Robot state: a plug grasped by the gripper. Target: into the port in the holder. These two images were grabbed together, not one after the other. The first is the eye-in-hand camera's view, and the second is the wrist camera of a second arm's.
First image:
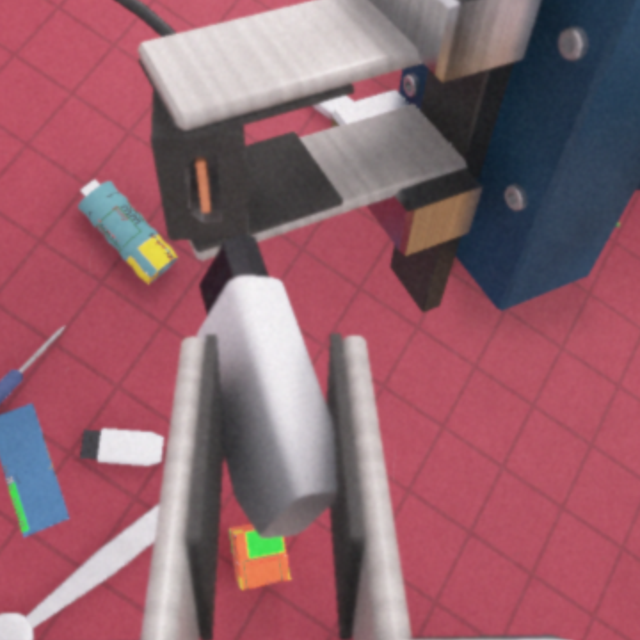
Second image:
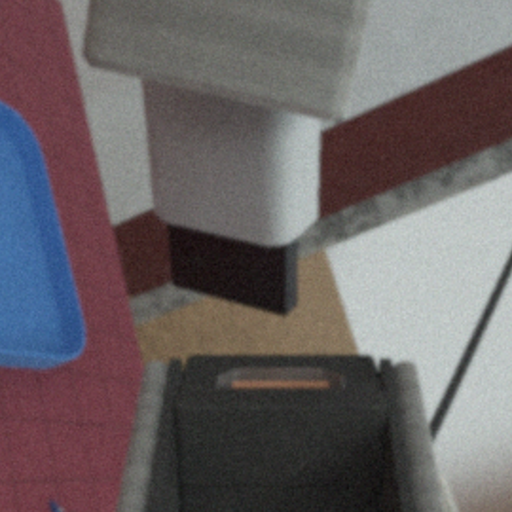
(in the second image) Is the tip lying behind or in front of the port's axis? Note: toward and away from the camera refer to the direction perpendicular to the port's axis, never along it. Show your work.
The second image: tip at (237, 293), port at (280, 377)
The first image: tip at (223, 264), port at (203, 191)
Let g be the gap along the axis, d the offset away from the second image's camera, and s the offset to the right in the second image
s ≈ -4.7 mm
In the second image it looks 9.1 mm out along the axis: 0.9 g + 0.44 d + 0.01 s = 9.1
In the first image it looks 2.7 mm across the axis (right is positive): -1.0 d - 0.09 s = 2.7
Solving: g = 11.3 mm, d = -2.3 mm
So: in front

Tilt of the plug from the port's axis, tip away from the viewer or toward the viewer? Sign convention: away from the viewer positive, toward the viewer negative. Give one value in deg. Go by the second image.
11

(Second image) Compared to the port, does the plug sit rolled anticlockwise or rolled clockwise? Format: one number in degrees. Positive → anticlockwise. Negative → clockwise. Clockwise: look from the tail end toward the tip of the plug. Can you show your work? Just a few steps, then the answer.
Across its tip, its midline runs from (183, 278) to (295, 308)
Matched to the port, that would run from (173, 293) to (302, 293)
So it's rolled about 27° clockwise
So: -27
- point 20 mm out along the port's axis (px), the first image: (206, 292)
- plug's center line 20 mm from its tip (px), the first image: (256, 374)
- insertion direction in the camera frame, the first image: [-0.09, -0.76, 0.64]
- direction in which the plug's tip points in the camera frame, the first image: [-0.28, -0.74, 0.61]
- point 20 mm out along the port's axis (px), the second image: (280, 210)
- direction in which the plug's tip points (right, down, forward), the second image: [0.00, 0.86, 0.51]
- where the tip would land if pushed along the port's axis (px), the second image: (239, 387)
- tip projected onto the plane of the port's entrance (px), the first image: (220, 210)

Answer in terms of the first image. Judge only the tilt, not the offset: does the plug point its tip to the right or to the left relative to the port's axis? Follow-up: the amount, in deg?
11 degrees left

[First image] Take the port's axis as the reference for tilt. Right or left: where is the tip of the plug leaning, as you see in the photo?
left
